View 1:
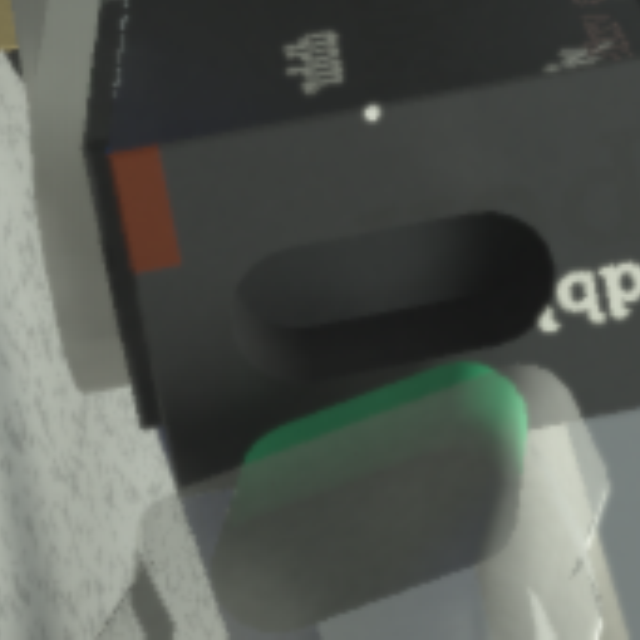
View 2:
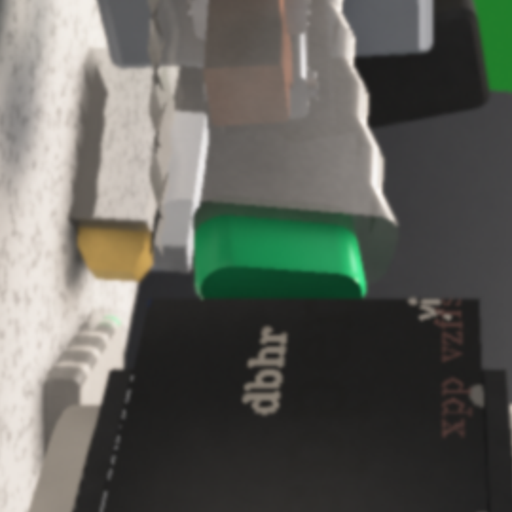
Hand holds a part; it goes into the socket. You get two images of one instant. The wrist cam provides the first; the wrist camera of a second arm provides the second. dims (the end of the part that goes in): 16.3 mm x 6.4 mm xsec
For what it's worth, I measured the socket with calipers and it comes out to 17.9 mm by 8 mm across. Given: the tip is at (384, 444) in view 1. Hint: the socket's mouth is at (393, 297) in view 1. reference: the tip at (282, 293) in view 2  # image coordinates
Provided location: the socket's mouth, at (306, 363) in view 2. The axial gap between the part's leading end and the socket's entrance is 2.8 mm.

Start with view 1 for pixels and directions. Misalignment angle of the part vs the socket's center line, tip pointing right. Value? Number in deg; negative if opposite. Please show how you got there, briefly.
Tip at (384, 444)
10 mm back along its center line: (362, 541)
If it were straight, that would be at (397, 539)
The difference has a component of 34.9 px left
At about 20.13 px/mm, that's 34.9 / 20.13 = 1.7 mm
Its back end leans asin(1.7 / 10) = 10° that way, so its tip points right
=> +10
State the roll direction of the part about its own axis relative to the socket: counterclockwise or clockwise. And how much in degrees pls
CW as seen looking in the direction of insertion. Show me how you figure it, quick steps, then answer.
Across its tip, its midline runs from (256, 492) to (514, 395)
Matched to the socket, that would run from (245, 460) to (524, 428)
So it's rolled about 15° counterclockwise
=> counterclockwise, 15°
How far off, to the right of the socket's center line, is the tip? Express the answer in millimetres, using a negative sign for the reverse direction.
-1.7
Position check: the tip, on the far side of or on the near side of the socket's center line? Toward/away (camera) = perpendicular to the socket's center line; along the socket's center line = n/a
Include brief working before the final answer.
View 1: tip at (384, 444), socket at (393, 297)
View 2: tip at (282, 293), socket at (306, 363)
Let g be the gap along the axis, d the offset away from view 1's camera, and s the offset to the right in view 1
s ≈ -1.7 mm
In view 1 it looks 7.5 mm out along the axis: 0.41 g + 0.91 d + 0.01 s = 7.5
In view 2 it looks 6.4 mm out along the axis: 0.76 g + 0.64 d + 0.11 s = 6.4
Solving: g = 2.8 mm, d = 7.0 mm
=> far side
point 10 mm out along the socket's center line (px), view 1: (407, 380)
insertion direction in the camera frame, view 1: [-0.09, -0.20, 0.98]
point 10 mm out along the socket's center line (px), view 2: (313, 290)
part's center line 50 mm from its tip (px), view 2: (248, 16)
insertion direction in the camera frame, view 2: [0.00, 0.74, -0.68]
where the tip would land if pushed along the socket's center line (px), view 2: (280, 314)
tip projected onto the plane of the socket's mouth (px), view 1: (380, 420)
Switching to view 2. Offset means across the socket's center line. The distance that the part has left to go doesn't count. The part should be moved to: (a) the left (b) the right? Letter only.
b
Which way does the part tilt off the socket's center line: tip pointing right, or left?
right
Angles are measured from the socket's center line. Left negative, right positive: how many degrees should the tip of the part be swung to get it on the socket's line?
-10°
